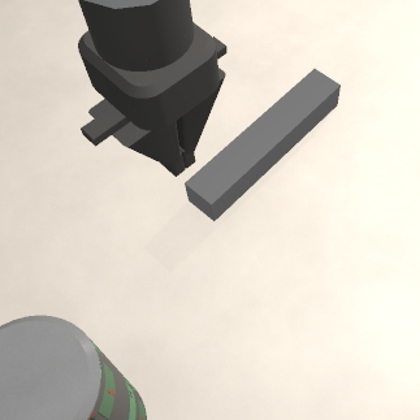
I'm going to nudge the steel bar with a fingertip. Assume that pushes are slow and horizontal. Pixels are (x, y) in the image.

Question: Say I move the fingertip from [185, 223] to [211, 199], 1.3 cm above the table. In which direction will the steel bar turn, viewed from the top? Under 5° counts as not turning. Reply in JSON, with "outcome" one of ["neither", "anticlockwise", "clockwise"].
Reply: {"outcome": "neither"}
